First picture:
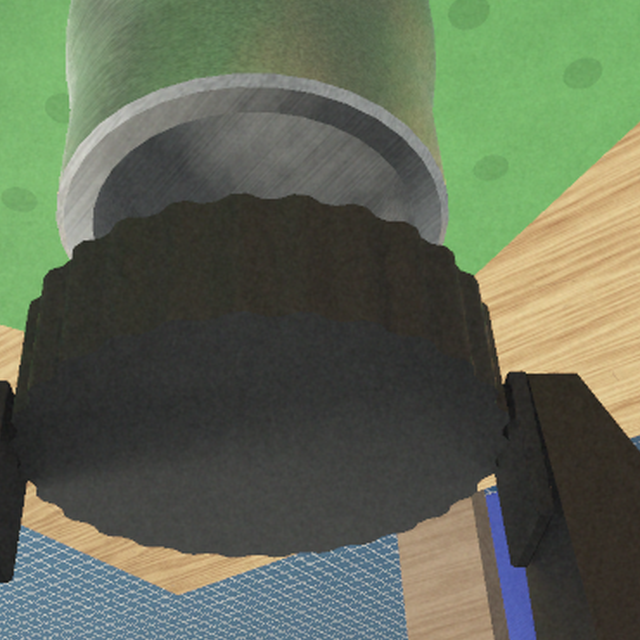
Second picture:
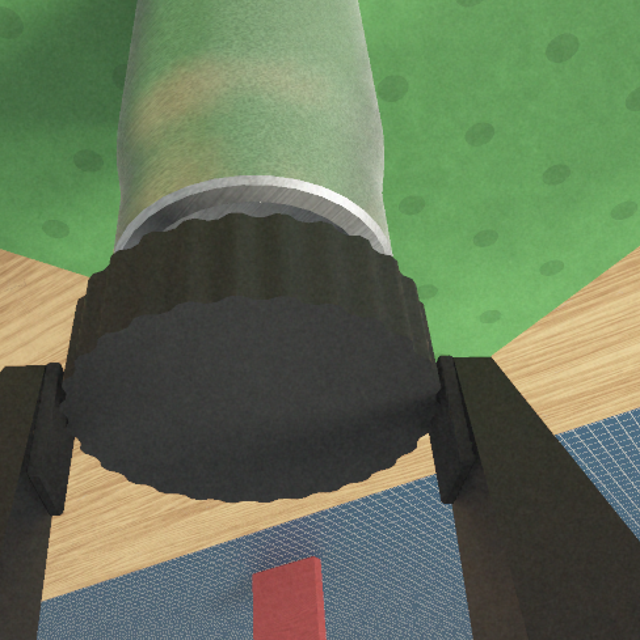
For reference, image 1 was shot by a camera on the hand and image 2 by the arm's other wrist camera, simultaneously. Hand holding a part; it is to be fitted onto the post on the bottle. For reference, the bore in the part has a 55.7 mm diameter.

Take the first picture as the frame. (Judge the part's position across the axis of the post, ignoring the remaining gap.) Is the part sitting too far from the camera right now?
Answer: Yes
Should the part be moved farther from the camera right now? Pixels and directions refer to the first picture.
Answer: No
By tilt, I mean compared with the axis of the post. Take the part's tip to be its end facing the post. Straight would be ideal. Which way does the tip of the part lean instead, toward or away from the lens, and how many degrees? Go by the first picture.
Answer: Toward the lens, 2°
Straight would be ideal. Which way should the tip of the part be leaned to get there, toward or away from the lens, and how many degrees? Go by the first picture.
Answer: Away from the lens, 2°
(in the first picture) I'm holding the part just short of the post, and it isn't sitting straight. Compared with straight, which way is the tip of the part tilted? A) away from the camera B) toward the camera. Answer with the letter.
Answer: B
